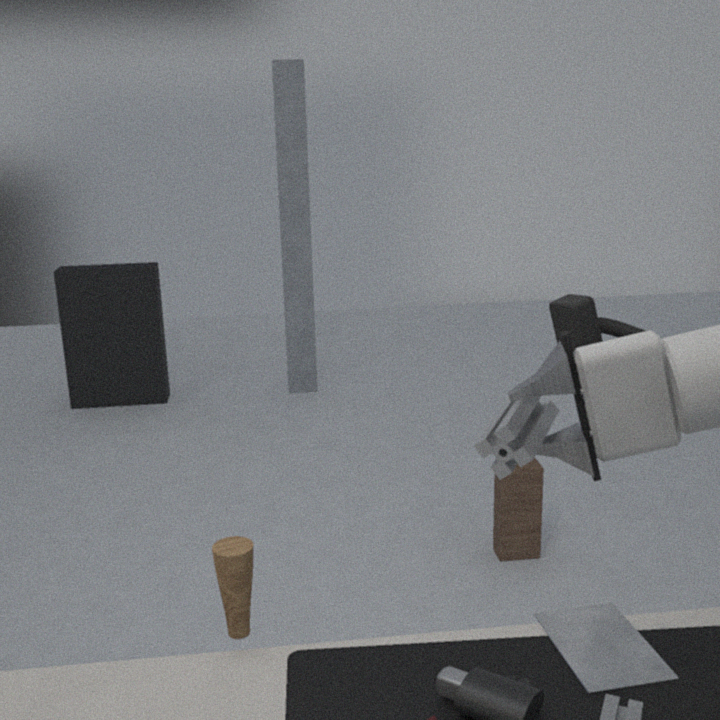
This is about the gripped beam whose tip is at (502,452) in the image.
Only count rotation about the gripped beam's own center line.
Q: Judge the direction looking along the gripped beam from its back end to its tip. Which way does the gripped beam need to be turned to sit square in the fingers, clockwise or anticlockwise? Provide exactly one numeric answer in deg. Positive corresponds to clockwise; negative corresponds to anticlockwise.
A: -27

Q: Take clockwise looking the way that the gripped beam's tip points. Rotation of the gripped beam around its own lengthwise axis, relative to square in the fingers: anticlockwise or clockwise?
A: clockwise

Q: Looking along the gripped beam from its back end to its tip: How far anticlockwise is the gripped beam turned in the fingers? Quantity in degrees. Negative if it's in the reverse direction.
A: -27
